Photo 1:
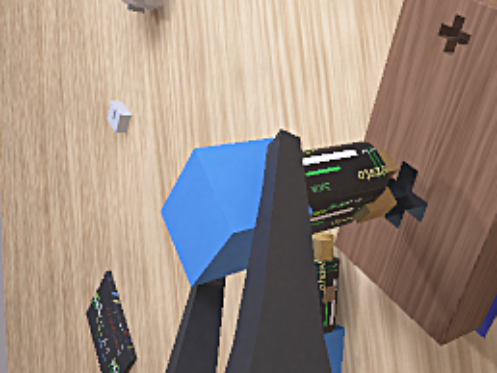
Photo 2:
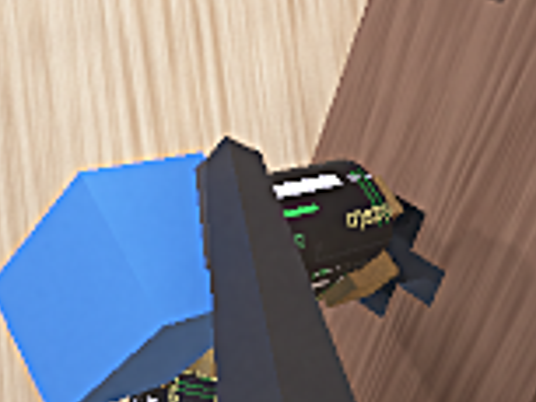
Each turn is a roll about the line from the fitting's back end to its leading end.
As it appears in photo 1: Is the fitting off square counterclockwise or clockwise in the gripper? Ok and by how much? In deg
clockwise, 6.0 degrees
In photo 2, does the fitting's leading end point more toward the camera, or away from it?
away
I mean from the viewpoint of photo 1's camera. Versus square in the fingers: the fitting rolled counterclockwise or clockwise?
clockwise
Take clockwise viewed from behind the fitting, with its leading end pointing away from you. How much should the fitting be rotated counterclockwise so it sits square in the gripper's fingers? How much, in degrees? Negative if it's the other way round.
+6.0
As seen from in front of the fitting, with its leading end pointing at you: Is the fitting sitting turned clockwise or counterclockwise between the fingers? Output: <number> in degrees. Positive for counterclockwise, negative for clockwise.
+6.0
